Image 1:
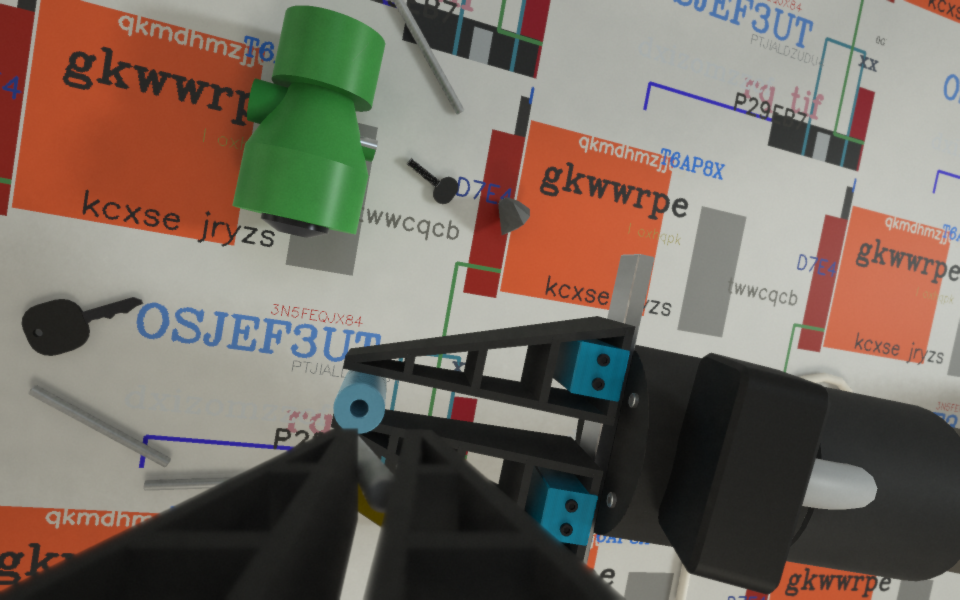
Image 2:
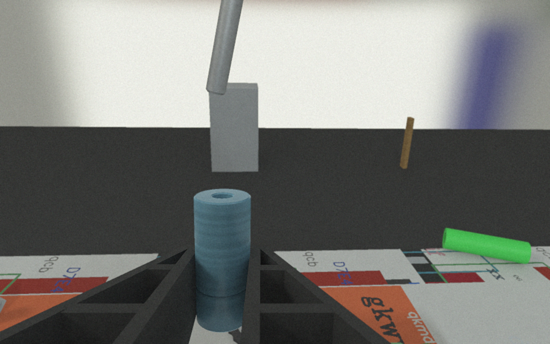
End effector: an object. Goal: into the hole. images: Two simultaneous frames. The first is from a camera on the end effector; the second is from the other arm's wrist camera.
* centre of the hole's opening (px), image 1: (359, 408)
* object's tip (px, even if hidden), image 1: (349, 440)
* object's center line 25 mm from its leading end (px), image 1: (357, 453)
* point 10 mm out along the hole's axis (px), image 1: (357, 417)
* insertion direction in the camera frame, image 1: [-0.14, -0.06, 0.99]
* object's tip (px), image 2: (215, 93)
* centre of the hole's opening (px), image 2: (222, 195)
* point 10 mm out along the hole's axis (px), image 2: (222, 159)
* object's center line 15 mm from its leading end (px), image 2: (226, 32)
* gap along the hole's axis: 27.1 mm
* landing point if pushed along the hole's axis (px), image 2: (216, 194)
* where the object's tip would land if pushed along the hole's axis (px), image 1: (355, 414)
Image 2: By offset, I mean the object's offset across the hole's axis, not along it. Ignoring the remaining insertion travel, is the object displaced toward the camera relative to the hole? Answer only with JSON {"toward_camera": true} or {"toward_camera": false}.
{"toward_camera": false}
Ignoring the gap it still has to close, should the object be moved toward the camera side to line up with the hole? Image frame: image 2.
Yes
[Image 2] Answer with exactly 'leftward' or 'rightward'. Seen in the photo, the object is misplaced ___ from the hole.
leftward
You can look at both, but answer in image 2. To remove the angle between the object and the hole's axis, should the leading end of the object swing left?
no
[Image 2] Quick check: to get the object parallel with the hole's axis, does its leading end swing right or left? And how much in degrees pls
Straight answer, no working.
11° right
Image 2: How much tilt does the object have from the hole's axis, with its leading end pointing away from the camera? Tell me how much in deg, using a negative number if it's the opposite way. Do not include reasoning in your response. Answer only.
8
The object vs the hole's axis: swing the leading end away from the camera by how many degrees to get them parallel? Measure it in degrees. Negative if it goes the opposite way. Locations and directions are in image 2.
-8
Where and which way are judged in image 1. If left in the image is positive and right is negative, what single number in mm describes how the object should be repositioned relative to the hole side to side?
-1.0 mm
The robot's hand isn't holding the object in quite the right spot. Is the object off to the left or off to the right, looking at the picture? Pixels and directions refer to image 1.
It's off to the left.
